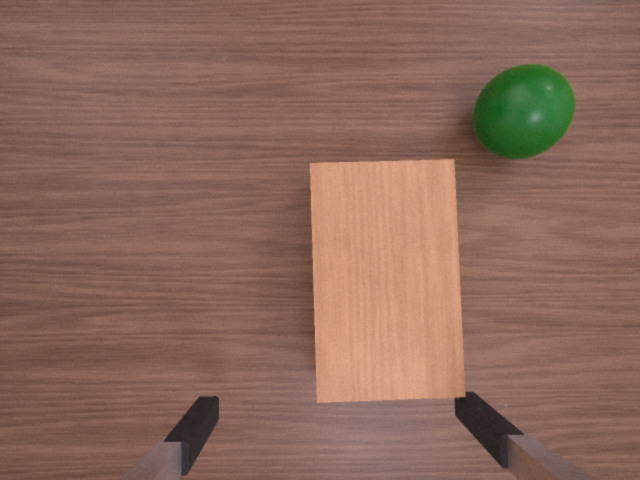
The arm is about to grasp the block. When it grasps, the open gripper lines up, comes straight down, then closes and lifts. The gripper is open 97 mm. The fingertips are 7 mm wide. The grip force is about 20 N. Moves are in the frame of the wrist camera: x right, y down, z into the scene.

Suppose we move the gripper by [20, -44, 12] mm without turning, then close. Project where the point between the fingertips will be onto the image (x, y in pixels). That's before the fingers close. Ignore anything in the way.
[380, 295]

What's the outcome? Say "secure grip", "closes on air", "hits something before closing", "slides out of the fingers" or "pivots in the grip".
secure grip

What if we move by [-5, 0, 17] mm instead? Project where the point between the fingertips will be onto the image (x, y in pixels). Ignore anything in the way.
[324, 390]
